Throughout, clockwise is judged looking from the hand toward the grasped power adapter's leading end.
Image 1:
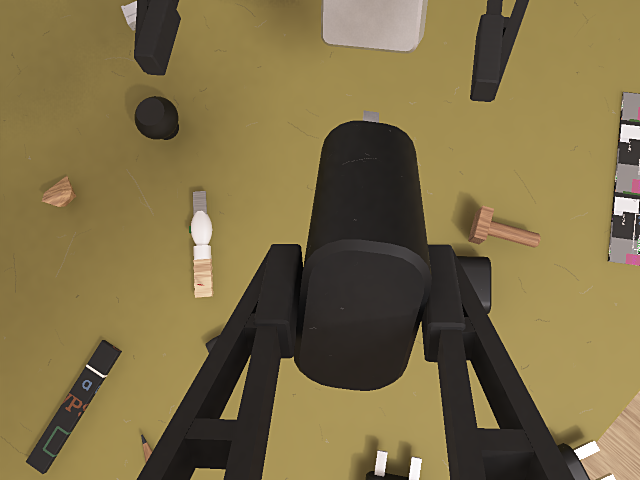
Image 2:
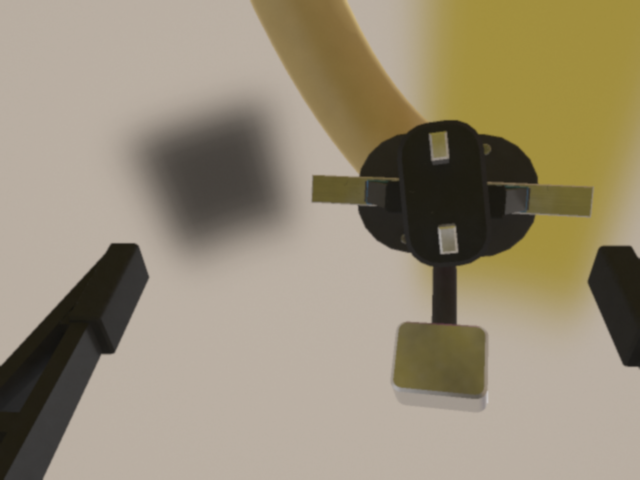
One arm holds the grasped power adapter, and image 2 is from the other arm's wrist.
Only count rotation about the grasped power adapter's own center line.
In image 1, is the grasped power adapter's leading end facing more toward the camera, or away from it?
Away
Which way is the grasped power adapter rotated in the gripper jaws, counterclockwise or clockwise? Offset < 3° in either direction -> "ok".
Clockwise
